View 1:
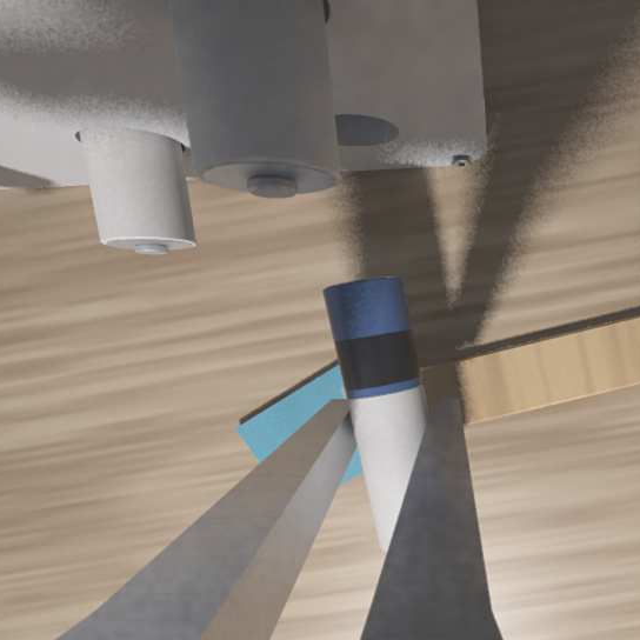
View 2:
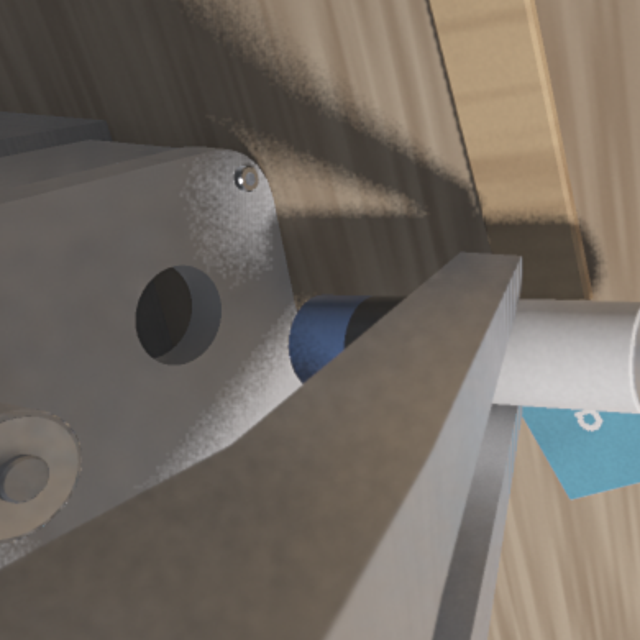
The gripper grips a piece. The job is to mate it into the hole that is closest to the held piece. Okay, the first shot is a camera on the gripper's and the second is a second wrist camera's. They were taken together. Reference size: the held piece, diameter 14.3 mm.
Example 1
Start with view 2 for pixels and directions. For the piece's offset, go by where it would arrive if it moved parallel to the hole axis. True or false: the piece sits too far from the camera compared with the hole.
True
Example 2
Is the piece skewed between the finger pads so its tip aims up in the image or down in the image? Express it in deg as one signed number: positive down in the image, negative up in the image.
9
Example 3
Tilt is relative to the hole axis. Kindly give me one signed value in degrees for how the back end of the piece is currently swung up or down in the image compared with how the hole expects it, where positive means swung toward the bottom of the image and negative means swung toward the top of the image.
-6°
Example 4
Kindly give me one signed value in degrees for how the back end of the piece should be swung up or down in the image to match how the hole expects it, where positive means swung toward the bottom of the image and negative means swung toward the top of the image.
+6°
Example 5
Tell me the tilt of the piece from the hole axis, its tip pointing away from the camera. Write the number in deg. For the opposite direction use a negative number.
3
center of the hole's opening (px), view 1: (352, 131)
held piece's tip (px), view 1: (362, 283)
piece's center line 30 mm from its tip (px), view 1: (396, 442)
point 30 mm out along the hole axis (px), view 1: (370, 311)
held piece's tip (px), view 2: (322, 343)
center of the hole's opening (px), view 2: (181, 315)
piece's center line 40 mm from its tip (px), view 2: (576, 354)
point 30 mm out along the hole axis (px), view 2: (350, 342)
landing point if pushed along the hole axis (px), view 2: (184, 320)
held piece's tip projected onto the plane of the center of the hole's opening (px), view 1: (347, 132)
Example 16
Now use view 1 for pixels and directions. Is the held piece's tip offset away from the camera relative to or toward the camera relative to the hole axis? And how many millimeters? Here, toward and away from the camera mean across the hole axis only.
0 mm
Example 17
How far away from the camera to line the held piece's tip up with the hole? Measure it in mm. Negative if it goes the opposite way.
0
